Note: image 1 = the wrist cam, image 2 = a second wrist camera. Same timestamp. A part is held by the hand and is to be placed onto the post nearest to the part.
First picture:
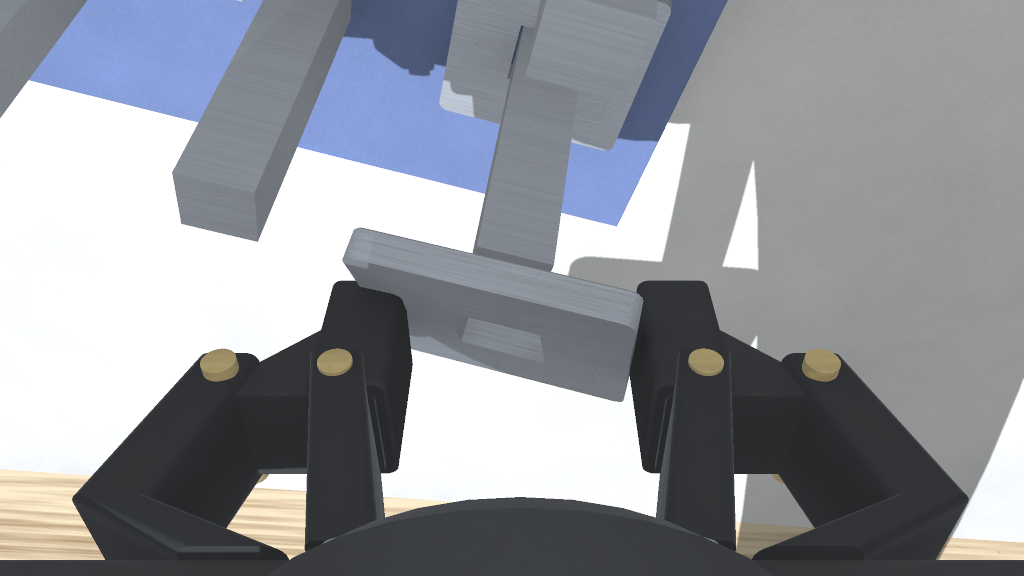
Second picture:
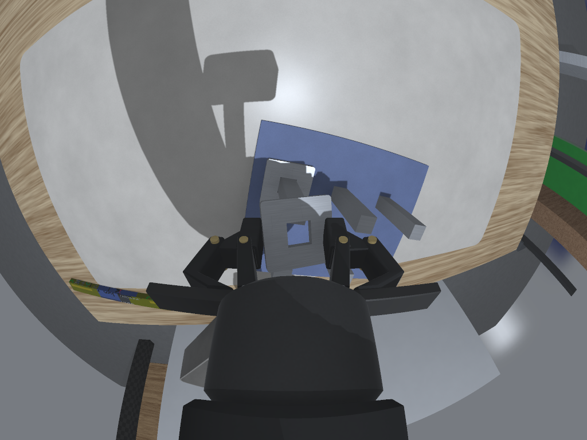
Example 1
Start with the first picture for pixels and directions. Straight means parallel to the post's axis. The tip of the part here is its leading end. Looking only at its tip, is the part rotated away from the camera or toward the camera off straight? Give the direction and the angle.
Toward the camera, 17°

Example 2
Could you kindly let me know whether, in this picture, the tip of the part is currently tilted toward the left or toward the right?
The tip is tilted toward the right.

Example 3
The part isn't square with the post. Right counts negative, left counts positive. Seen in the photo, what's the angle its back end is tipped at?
7°

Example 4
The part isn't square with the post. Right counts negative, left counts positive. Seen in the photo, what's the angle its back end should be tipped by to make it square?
-7°

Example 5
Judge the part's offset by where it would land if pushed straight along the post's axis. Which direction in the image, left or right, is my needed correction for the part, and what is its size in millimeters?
Left, 0.8 mm

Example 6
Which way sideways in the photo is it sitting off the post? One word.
right

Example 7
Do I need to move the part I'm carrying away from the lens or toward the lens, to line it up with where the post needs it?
I need to move it away from the lens.
